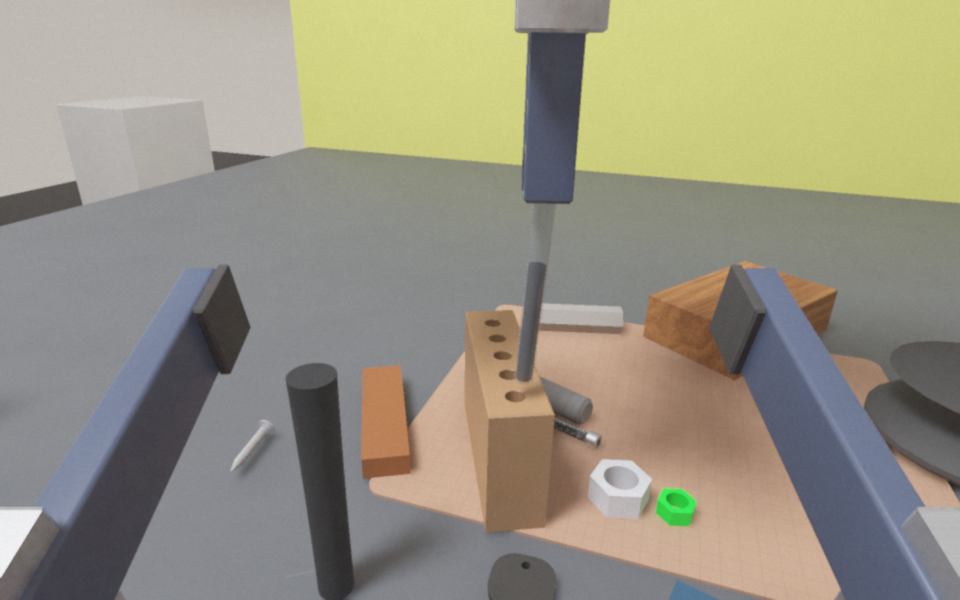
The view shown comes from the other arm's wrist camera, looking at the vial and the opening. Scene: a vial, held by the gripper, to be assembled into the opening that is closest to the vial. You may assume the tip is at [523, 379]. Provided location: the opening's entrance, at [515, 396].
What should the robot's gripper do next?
Swing the vial's top 3.2° left, pivoting on its tip. Move the vial 3 mm left. Then guide it straight in.
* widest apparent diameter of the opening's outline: 21 px
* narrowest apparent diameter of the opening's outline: 12 px
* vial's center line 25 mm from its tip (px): [529, 328]
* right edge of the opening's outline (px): [525, 396]
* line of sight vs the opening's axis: 56.6°
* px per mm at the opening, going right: 2.3
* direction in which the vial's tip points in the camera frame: [-0.07, 0.91, 0.41]
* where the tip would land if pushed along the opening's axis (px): [522, 396]
